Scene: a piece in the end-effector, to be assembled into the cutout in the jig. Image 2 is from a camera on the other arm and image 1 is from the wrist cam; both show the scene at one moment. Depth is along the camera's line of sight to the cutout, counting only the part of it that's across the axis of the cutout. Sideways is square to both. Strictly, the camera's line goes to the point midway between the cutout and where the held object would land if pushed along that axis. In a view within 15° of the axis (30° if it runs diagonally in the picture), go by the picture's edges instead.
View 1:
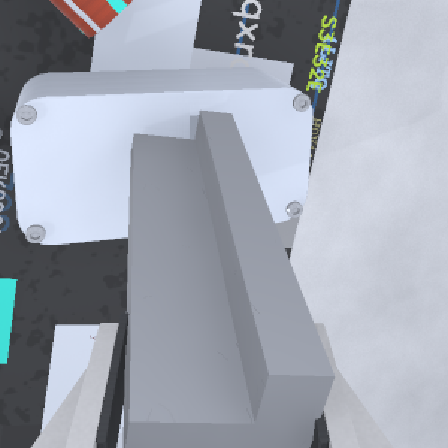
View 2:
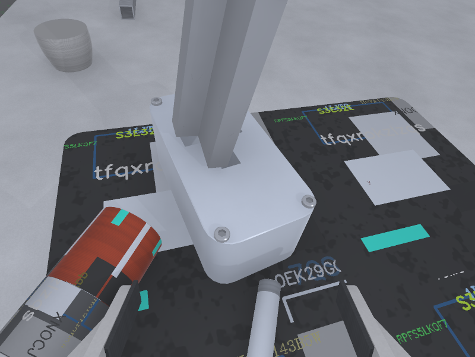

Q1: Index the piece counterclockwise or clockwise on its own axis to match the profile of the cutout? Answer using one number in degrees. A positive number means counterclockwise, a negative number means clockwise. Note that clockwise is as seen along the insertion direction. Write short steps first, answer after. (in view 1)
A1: Across its tip, its midline runs from (132, 146) to (223, 155)
Matched to the cutout, that would run from (131, 151) to (224, 150)
So it's rolled about 7° clockwise
Answer: 7
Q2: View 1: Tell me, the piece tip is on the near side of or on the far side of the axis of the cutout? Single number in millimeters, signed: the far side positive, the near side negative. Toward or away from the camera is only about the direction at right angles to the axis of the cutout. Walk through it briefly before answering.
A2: View 1: tip at (178, 150), cutout at (177, 160)
View 2: tip at (209, 142), cutout at (218, 144)
Let g be the gap along the axis, d the offset away from view 1's camera, and s the offset to the right in view 1
s ≈ 2.1 mm
In view 1 it looks -2.8 mm out along the axis: 0.39 g + 0.92 d - 0.01 s = -2.8
In view 2 it looks 0.8 mm out along the axis: 0.73 g + 0.54 d + 0.41 s = 0.8
Solving: g = 3.1 mm, d = -4.3 mm
Answer: -4.3
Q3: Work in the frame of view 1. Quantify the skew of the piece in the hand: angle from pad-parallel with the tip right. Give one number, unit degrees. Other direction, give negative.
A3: -7
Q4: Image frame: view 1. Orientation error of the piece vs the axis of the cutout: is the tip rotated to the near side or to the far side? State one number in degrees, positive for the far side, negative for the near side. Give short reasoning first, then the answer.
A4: Tip at (178, 150)
50 mm back along its center line: (191, 237)
If it were straight, that would be at (215, 212)
The difference has a component of 10.4 px to the far side
At about 3.37 px/mm, that's 10.4 / 3.37 = 3.1 mm
Its tail end leans asin(3.1 / 50) = 4° that way, so its tip points to the near side
Answer: -4
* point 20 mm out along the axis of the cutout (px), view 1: (189, 182)
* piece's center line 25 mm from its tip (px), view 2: (219, 103)
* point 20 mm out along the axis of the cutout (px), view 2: (219, 112)
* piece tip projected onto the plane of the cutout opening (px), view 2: (209, 147)
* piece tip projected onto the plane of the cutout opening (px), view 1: (176, 147)
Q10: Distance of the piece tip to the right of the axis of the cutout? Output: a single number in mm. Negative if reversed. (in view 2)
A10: -4.4
